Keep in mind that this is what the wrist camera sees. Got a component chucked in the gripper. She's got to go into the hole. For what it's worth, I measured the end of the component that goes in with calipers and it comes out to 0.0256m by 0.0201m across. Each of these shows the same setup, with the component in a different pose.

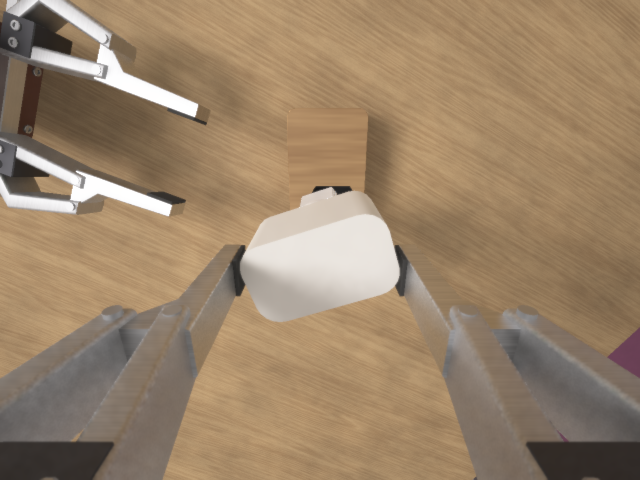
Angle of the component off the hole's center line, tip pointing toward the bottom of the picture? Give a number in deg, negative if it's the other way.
0
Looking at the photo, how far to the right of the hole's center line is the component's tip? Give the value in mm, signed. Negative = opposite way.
-9
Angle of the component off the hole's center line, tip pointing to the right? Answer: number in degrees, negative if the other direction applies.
0
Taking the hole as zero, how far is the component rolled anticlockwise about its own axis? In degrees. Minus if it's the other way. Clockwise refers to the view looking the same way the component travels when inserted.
18
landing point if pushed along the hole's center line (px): [319, 199]
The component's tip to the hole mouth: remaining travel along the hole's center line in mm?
Hard to tell from nearly end-on: about 0 to 13 mm. A look from the side would settle it.

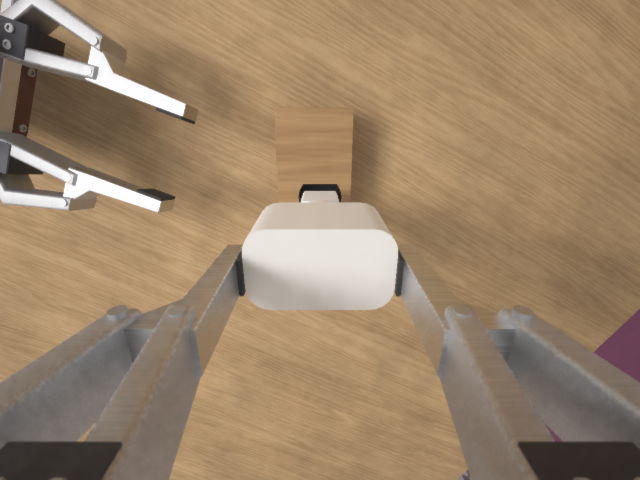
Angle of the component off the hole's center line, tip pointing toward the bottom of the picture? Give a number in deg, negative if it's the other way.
0
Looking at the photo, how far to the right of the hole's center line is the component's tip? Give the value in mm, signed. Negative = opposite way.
0
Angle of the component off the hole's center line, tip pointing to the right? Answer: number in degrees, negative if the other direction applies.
0
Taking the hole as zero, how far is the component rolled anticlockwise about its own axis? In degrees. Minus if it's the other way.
0
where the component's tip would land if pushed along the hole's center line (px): [320, 197]
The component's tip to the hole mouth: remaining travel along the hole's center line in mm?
Hard to tell from nearly end-on: about 0 to 19 mm. A look from the side would settle it.

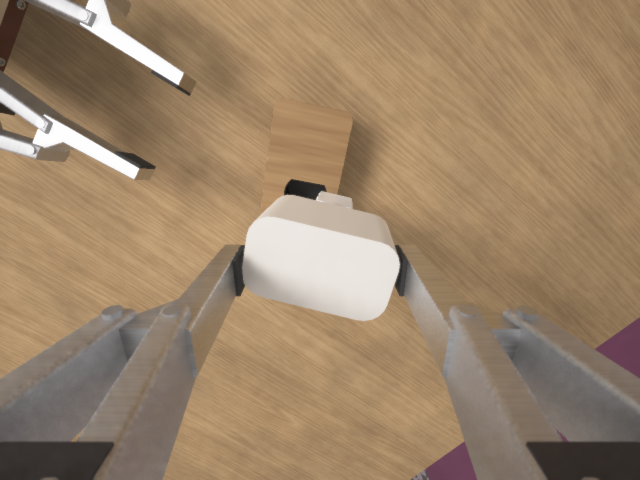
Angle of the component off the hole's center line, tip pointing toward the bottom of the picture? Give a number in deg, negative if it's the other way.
1
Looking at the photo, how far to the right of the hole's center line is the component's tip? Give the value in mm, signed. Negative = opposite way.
20
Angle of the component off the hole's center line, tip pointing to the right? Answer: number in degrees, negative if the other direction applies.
6
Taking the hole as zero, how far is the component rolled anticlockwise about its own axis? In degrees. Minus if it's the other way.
-1
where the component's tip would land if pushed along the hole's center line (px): [333, 201]
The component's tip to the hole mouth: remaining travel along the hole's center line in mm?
Hard to tell from nearly end-on: about 0 to 17 mm. A look from the side would settle it.
